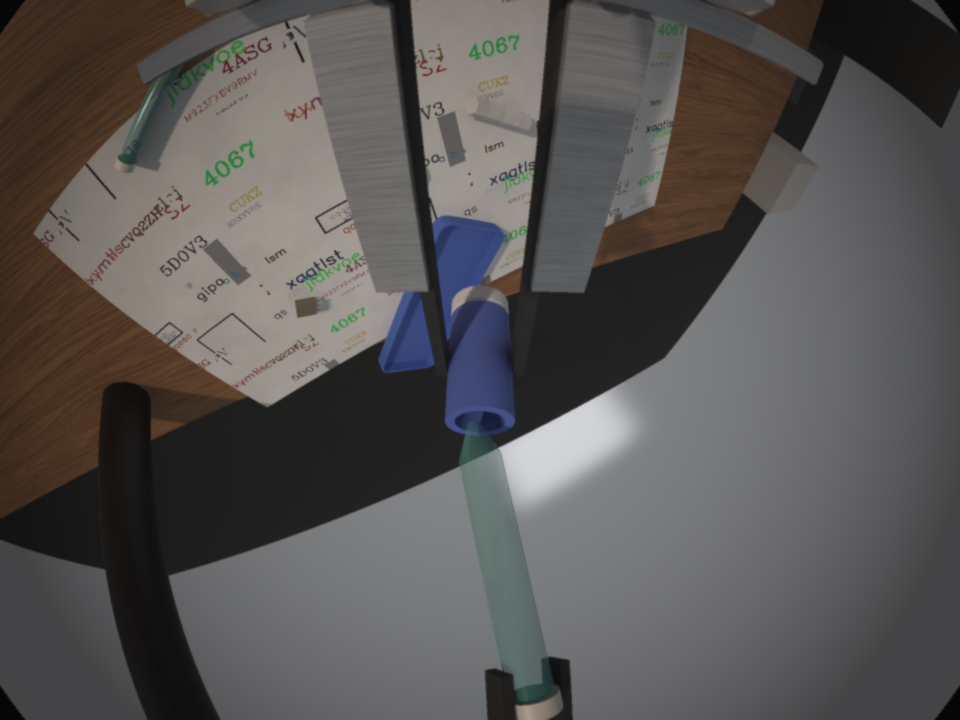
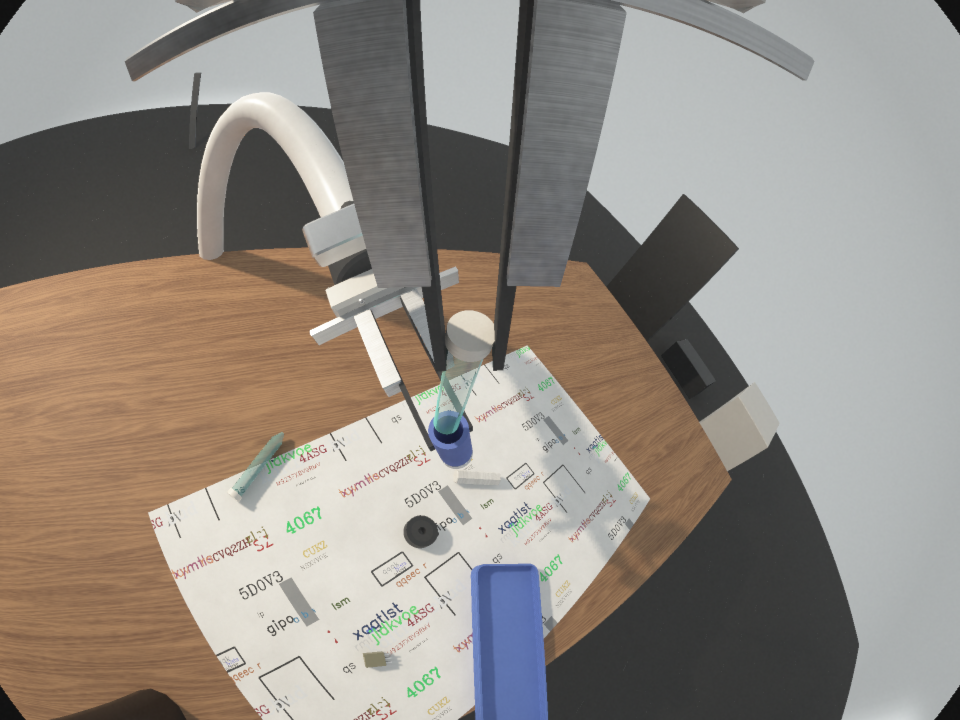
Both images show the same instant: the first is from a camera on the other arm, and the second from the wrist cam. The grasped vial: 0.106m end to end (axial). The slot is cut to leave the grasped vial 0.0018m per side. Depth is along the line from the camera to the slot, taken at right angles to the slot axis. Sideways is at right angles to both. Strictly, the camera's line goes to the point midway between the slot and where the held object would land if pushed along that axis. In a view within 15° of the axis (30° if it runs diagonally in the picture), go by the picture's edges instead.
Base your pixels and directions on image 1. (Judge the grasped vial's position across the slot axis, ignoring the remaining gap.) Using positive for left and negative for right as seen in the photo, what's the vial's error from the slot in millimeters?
+2 mm

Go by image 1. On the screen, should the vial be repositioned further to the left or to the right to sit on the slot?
It should be repositioned further to the right.

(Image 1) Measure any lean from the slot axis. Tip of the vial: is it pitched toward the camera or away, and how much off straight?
Toward, 4.4°

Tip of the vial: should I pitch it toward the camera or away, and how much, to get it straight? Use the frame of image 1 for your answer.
Away, 4.4°

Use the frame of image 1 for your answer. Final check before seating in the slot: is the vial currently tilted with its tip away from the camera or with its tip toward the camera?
It is tilted with its tip 4.4° toward the camera.

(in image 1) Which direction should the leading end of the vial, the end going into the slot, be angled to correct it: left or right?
right

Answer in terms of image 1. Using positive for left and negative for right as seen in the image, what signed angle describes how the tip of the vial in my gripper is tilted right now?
11.1°

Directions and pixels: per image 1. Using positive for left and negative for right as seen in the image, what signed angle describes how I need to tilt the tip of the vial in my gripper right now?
-11.1°
